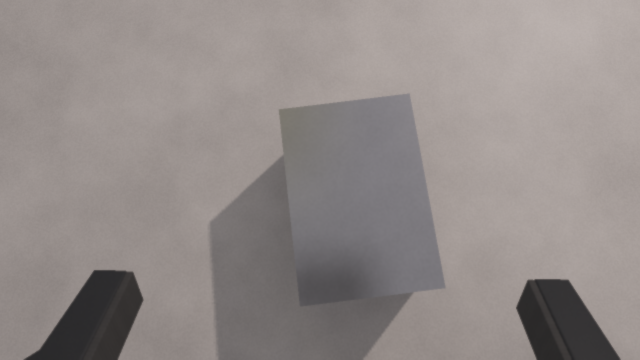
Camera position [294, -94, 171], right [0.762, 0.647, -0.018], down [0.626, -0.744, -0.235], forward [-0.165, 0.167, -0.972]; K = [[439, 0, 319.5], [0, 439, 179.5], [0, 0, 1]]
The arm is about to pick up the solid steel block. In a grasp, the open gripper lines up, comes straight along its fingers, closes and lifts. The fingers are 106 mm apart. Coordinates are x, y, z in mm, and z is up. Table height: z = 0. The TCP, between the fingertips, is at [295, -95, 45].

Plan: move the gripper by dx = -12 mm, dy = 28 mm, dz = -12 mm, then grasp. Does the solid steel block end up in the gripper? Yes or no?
Yes

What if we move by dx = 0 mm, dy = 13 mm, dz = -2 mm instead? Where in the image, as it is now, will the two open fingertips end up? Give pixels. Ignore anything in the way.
[172, 251] and [543, 258]

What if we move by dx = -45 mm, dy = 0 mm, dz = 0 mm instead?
[35, 185] and [392, 191]

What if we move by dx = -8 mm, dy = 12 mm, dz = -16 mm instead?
[169, 238] and [498, 245]
